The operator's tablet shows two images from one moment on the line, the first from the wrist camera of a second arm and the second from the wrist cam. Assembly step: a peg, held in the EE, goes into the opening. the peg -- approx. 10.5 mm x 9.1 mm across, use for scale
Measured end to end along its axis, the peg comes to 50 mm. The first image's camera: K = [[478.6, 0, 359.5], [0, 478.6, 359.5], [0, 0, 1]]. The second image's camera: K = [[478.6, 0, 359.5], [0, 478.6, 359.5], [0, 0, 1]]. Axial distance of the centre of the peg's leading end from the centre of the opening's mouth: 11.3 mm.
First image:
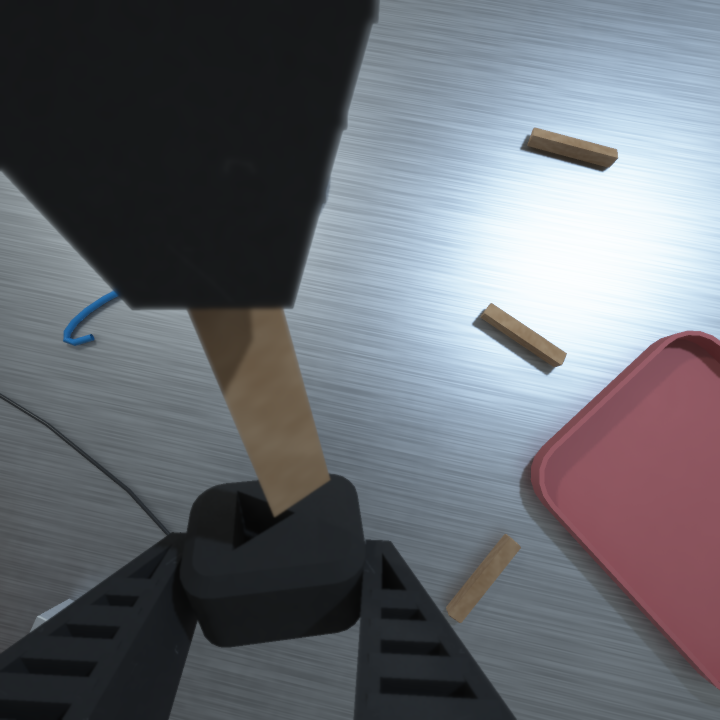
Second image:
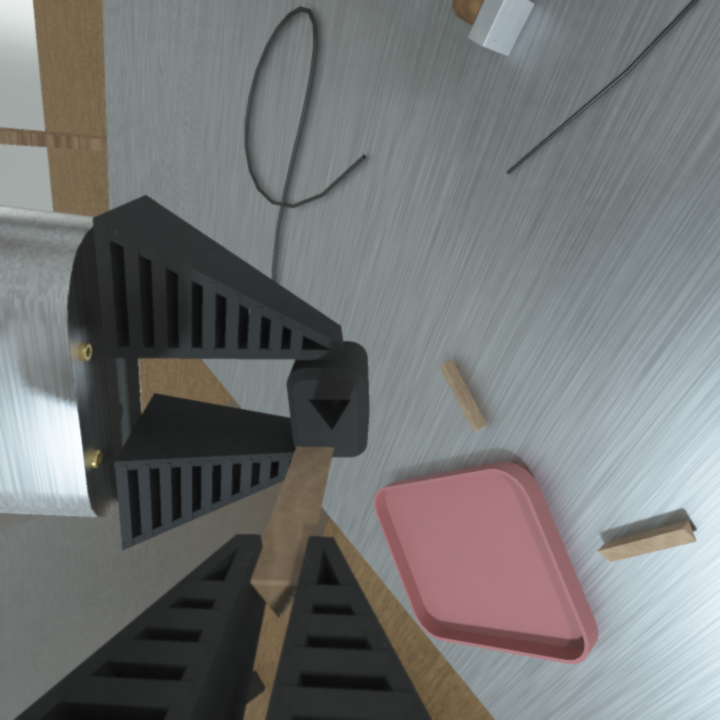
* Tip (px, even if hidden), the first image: (294, 488)
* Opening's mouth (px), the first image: (255, 517)
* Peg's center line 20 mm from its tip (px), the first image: (262, 399)
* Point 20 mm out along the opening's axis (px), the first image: (239, 441)
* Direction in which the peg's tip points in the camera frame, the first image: [0.13, 0.78, 0.61]
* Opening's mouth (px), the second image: (330, 410)
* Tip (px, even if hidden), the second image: (316, 455)
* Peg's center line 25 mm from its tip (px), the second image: (301, 510)
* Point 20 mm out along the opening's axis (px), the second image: (321, 452)
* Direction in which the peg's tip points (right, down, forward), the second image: [0.05, -0.31, 0.95]
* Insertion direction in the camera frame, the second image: [0.06, -0.45, 0.89]
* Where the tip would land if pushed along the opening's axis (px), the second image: (321, 432)
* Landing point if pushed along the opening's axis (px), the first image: (299, 528)
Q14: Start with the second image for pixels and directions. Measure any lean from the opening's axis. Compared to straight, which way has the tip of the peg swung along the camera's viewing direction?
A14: Away from the camera
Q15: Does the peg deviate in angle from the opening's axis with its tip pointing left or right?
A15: Right
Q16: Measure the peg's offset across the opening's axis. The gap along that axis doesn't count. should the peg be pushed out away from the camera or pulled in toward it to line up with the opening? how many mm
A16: pulled in toward the camera, 8.4 mm
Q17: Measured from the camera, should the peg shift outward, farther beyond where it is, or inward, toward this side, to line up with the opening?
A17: Inward
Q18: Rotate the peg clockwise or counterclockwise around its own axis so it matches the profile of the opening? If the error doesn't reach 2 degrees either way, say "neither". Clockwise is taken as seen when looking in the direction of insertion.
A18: neither
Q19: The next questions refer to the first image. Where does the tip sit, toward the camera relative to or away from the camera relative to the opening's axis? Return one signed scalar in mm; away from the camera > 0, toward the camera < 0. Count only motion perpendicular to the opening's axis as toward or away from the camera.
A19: -4.4
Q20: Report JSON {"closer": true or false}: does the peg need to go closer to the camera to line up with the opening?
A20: {"closer": false}
